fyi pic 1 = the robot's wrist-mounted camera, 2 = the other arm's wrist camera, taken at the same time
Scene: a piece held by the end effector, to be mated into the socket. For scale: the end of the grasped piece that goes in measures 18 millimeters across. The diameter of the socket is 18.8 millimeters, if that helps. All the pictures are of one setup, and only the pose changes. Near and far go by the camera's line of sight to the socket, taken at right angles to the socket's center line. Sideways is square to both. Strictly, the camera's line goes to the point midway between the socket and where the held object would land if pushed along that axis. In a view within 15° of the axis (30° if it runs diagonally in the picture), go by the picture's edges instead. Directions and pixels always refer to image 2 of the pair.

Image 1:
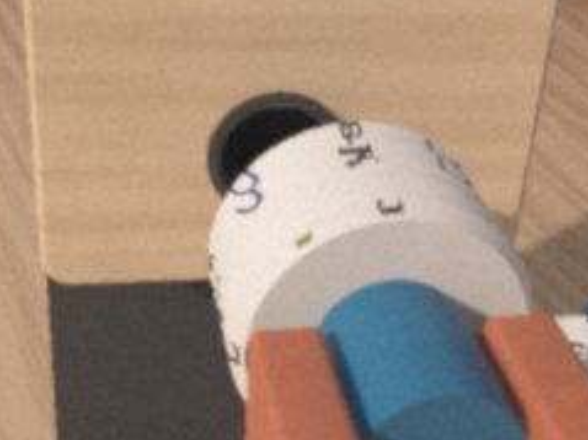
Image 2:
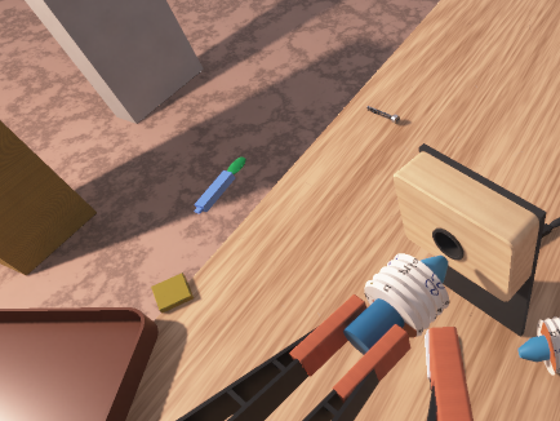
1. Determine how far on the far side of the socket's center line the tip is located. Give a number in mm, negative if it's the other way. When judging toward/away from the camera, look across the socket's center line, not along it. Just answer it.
-3

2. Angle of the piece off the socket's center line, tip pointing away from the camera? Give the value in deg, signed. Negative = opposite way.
+3

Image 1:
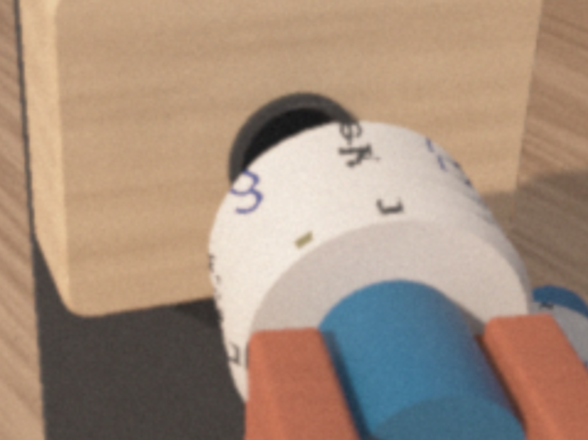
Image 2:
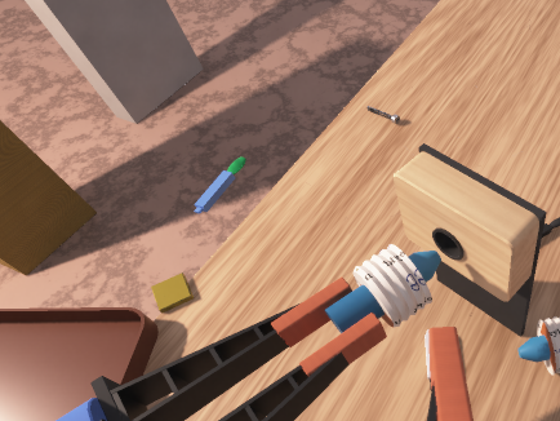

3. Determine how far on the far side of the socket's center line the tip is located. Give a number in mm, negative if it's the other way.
0

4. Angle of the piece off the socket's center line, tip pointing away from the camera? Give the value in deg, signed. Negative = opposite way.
-6

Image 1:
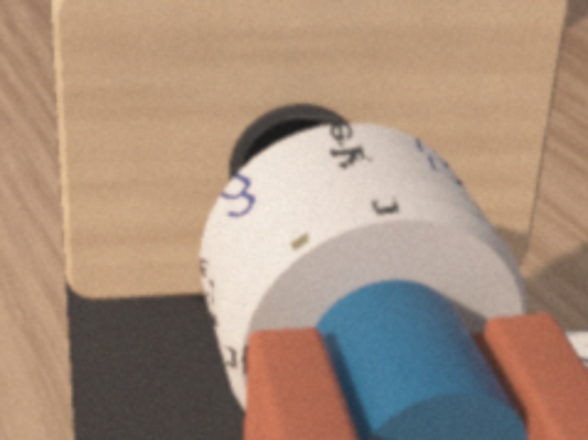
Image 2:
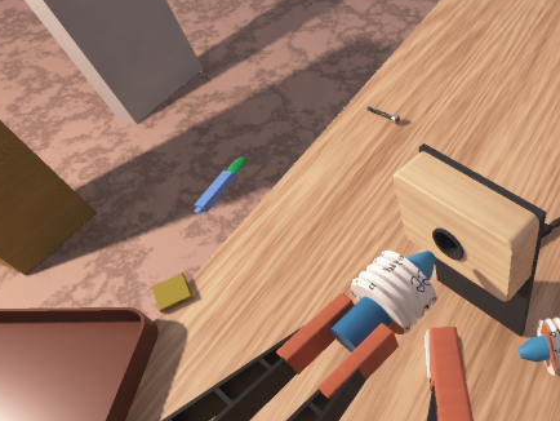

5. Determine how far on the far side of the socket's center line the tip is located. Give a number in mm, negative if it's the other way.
-2

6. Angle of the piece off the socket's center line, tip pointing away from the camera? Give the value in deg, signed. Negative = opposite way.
+1

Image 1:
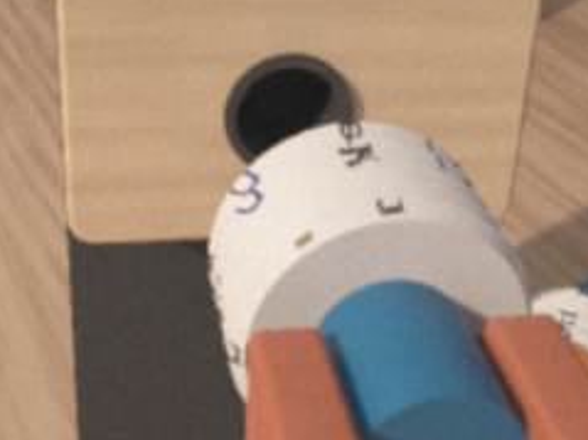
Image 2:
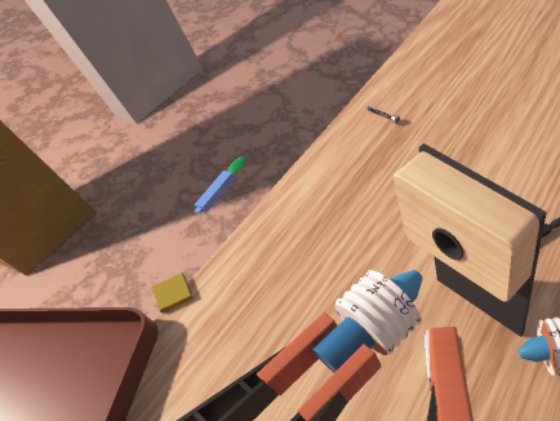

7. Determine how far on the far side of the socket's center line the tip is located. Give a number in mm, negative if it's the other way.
0

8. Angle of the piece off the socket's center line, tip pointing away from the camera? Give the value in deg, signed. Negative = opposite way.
0

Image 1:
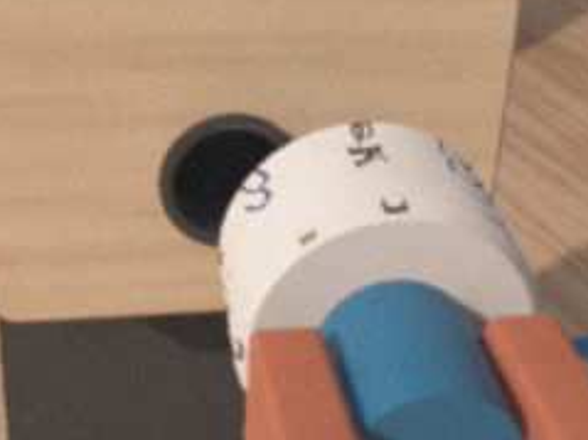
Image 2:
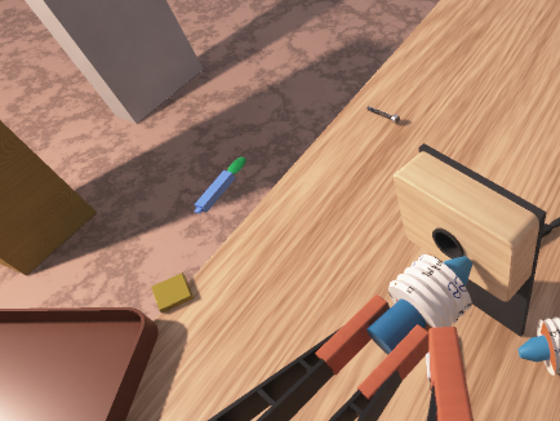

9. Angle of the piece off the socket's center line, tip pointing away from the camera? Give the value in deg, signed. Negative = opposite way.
-1

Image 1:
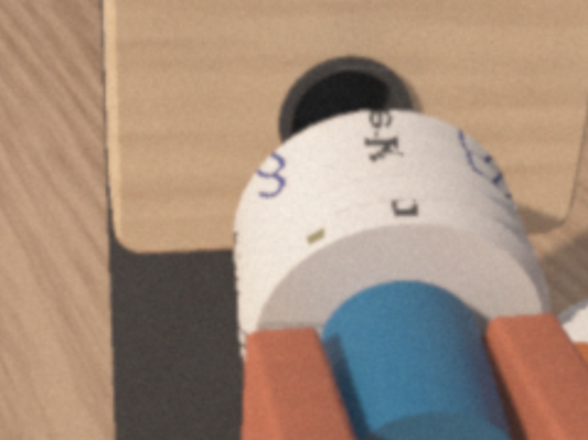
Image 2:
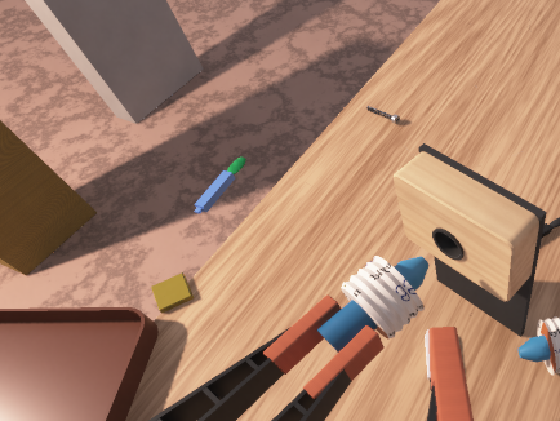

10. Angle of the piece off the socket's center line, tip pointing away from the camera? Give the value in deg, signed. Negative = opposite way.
-7
